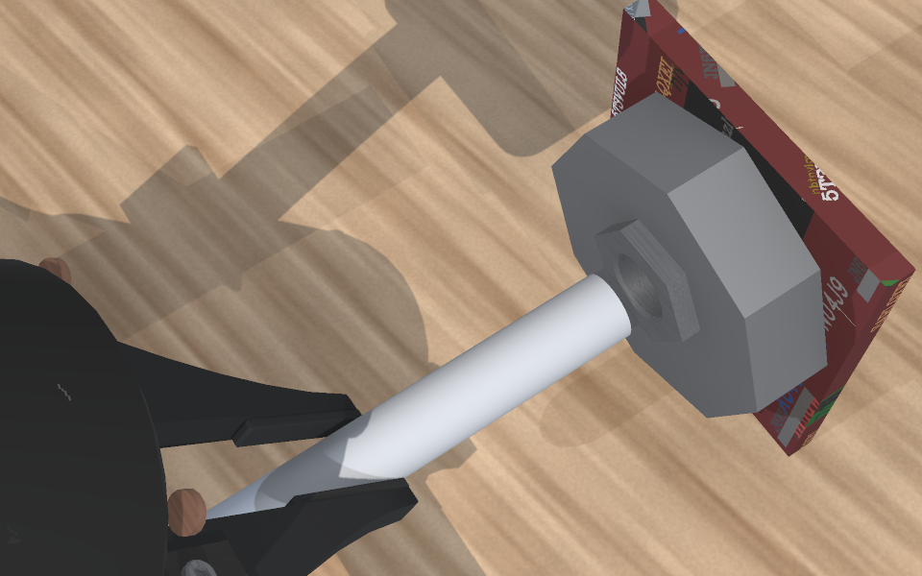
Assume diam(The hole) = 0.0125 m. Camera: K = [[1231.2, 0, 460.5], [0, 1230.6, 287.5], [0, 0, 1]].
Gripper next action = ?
It's lined up and straight, so guide it straight in.
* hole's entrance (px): [637, 287]
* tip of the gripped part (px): [609, 305]
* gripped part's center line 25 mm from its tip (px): [486, 381]
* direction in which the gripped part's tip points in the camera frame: [0.83, -0.50, 0.22]
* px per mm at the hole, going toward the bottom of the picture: 5.9
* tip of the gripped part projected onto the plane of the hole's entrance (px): [637, 287]
